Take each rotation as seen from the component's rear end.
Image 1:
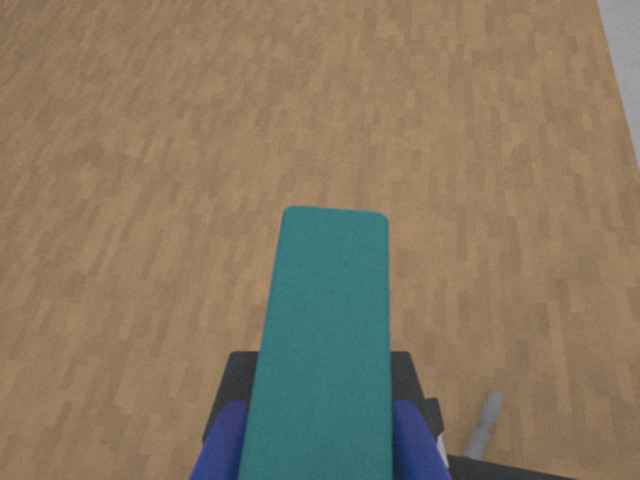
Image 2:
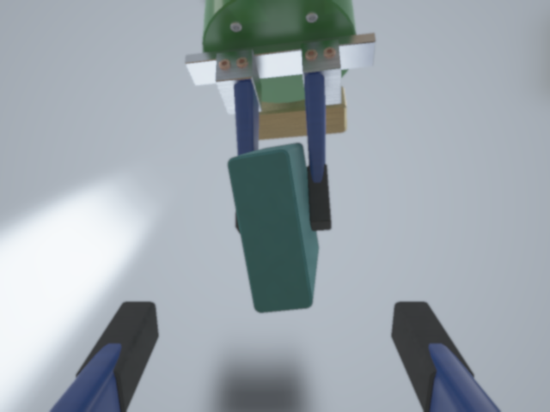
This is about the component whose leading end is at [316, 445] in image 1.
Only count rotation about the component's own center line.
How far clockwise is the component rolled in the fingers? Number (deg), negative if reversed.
4.4

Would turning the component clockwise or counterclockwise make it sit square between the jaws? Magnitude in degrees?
counterclockwise, 4.4°
